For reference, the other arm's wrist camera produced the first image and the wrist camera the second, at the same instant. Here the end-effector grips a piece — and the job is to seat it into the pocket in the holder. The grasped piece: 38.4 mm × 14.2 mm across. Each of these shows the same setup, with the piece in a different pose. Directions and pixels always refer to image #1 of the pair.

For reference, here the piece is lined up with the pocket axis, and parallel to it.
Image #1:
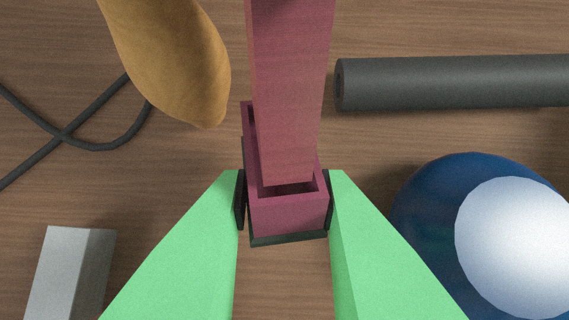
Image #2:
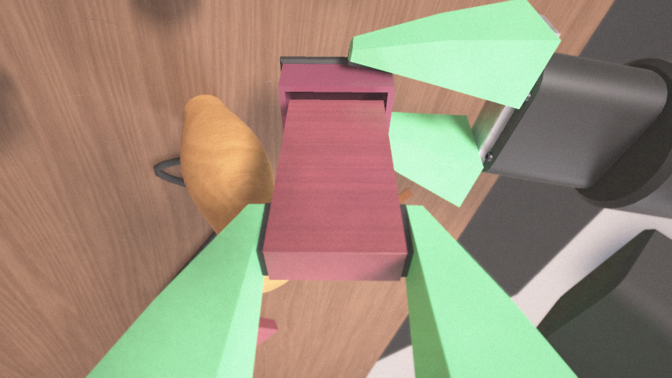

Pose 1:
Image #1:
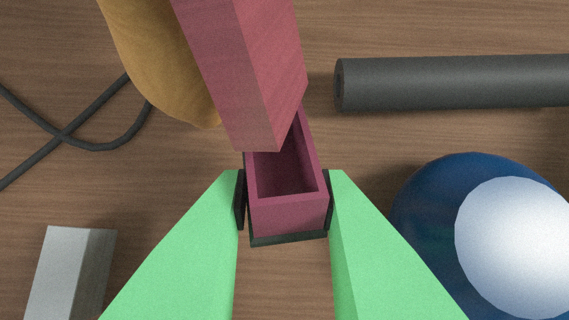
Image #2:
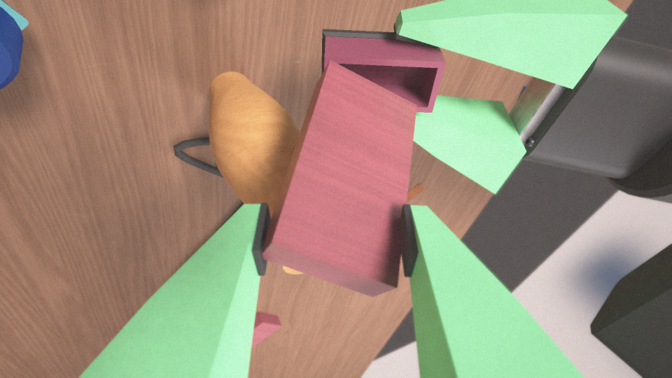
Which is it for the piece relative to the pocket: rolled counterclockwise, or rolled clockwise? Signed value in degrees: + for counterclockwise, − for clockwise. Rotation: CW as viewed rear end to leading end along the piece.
-24
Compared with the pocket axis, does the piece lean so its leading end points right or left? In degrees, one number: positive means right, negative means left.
13
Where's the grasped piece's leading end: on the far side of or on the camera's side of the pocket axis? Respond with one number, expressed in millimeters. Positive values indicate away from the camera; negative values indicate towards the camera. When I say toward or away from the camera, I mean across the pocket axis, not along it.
6.6
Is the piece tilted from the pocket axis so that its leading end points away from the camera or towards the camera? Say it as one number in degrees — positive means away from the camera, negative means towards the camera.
-9
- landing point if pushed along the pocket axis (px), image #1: [275, 129]
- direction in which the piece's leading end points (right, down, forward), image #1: [0.23, 0.74, 0.63]

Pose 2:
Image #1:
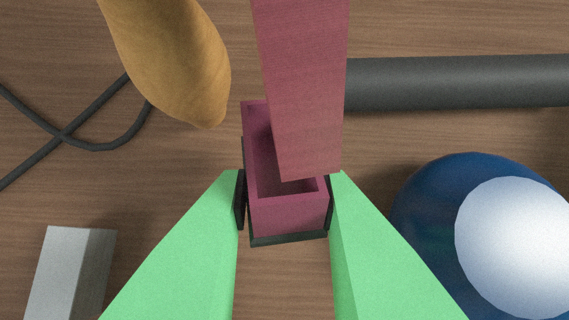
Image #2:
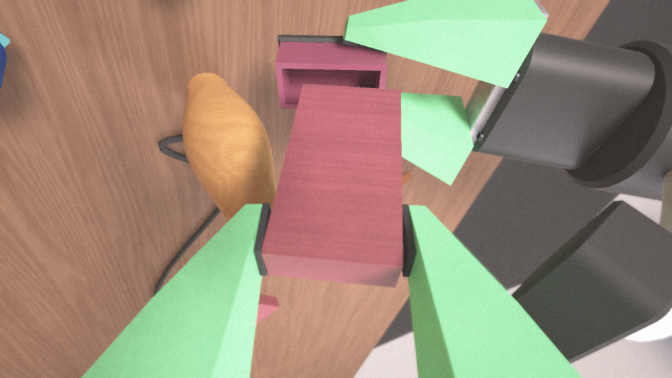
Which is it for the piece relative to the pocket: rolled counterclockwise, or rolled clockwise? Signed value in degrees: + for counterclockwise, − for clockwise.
0
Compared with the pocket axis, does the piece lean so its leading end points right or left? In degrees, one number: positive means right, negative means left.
6
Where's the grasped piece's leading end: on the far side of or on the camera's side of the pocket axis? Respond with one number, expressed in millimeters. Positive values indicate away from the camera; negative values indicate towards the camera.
-8.0
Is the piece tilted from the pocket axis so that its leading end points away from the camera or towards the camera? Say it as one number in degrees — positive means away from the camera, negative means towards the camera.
-3
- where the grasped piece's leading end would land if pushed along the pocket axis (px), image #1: [294, 161]
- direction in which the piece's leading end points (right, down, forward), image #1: [0.09, 0.69, 0.72]

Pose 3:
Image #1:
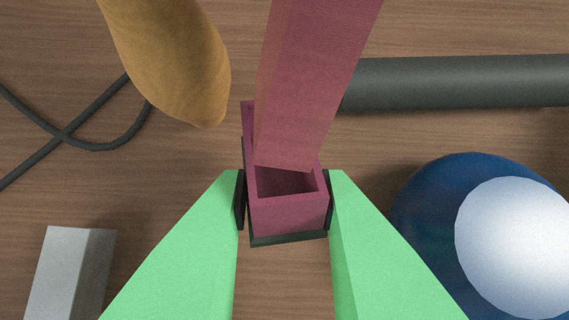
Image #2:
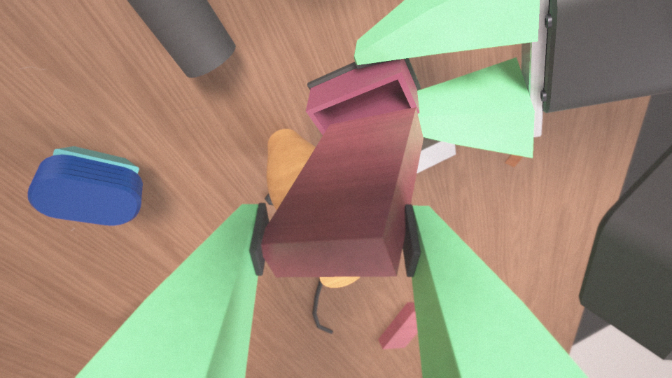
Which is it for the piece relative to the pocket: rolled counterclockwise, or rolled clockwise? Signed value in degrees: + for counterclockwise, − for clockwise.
-6
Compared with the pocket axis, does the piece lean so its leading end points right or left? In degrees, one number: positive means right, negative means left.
-13
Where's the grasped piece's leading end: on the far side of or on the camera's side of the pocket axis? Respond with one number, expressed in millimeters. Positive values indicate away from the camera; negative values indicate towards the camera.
-6.6
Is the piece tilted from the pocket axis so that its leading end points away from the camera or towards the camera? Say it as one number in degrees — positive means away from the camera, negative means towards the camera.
-7
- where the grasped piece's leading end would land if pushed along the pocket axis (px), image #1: [278, 157]
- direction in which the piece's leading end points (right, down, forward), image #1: [-0.24, 0.73, 0.65]

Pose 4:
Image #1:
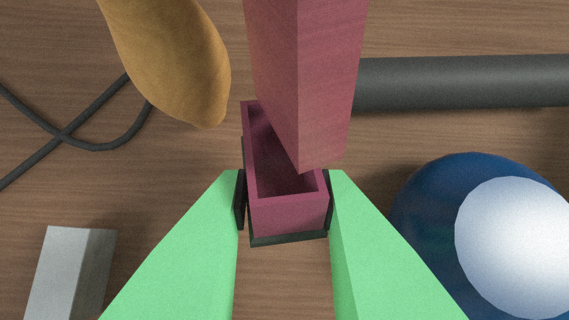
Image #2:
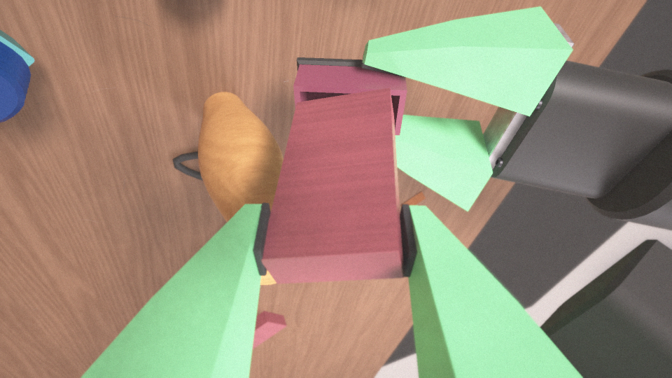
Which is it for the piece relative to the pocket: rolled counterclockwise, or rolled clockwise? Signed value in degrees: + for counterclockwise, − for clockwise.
13
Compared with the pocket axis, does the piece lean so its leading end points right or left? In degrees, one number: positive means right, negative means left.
3
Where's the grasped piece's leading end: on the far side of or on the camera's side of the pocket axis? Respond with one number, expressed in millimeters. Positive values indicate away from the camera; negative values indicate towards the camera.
2.1
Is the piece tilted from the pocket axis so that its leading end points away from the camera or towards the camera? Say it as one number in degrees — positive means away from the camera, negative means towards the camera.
0
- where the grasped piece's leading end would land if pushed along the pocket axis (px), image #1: [294, 138]
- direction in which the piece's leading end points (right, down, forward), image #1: [0.04, 0.65, 0.76]
